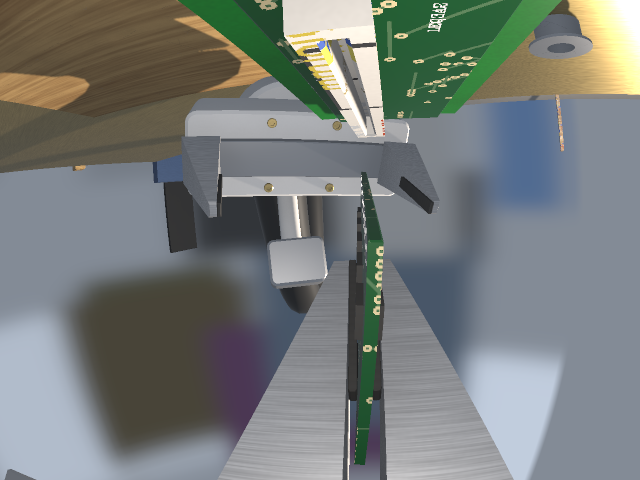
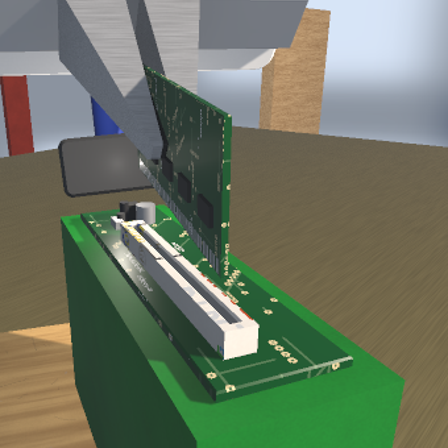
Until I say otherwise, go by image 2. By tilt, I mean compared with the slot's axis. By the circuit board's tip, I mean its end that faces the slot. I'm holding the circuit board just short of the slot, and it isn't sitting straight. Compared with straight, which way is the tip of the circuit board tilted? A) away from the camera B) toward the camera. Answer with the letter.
A

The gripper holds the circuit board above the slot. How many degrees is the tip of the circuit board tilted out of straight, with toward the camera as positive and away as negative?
-8°

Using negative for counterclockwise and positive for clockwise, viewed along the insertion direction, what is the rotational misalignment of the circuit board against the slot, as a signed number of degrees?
+5°

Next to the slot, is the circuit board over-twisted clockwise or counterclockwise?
clockwise
